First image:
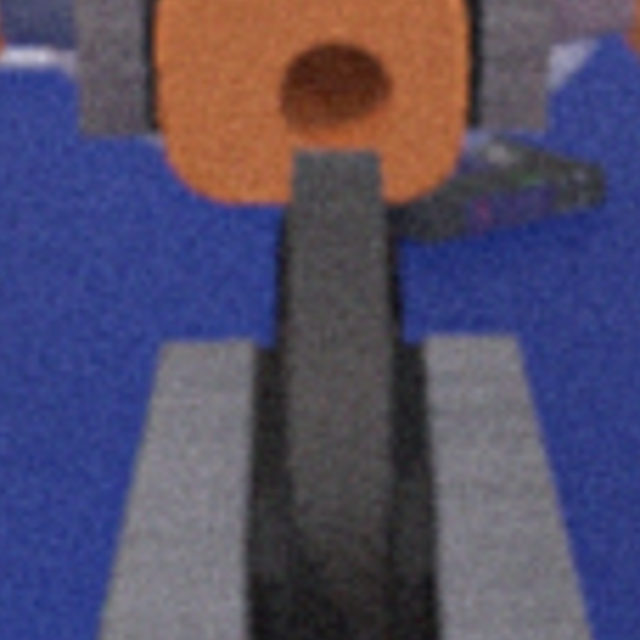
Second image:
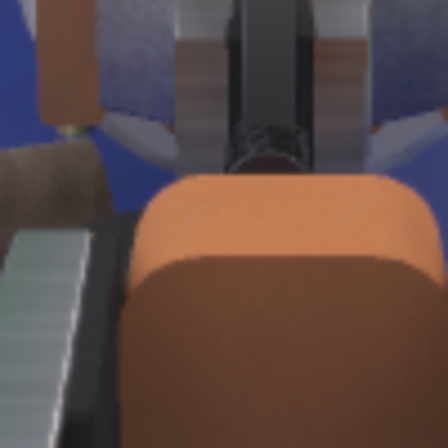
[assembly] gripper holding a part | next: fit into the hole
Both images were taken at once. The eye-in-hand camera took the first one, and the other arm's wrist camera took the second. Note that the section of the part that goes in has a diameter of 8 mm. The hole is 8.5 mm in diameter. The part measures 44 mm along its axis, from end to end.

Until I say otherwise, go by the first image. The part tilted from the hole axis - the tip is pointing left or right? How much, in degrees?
0 degrees

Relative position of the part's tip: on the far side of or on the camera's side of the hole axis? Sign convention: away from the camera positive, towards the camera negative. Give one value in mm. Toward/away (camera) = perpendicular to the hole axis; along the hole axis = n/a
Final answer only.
0.0

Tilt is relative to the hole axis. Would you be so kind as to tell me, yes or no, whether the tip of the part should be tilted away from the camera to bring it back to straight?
Yes

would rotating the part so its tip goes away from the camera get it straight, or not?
yes

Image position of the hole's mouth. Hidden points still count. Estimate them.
x=336, y=96

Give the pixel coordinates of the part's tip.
x=337, y=228

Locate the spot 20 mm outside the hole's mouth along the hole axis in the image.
x=337, y=208

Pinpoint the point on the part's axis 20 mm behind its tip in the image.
x=340, y=402

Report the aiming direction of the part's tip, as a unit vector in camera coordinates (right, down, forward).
[-0.02, -0.53, 0.85]

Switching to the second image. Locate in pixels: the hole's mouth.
x=264, y=305

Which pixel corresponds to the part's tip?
x=267, y=195

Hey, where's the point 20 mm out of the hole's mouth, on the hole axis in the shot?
x=267, y=208

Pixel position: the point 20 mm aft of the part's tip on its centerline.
x=269, y=139

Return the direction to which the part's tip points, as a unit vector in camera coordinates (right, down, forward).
[0.00, 0.25, -0.97]

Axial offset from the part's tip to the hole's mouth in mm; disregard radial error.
23.2 mm

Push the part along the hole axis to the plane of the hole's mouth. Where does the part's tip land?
x=264, y=304

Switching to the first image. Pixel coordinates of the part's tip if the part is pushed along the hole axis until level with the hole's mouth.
x=335, y=95
